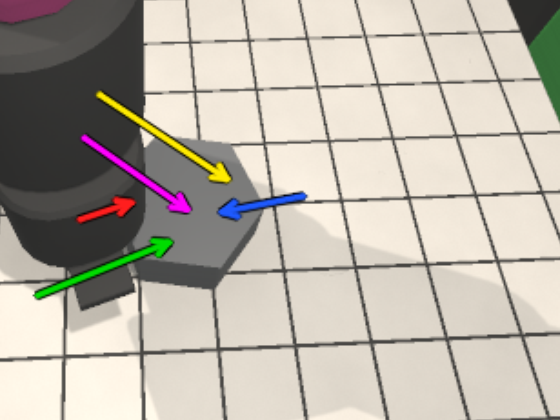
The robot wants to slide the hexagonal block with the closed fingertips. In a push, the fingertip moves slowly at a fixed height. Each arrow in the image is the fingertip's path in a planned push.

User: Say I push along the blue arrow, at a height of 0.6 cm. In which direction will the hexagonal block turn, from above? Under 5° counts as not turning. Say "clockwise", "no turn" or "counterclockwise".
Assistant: no turn
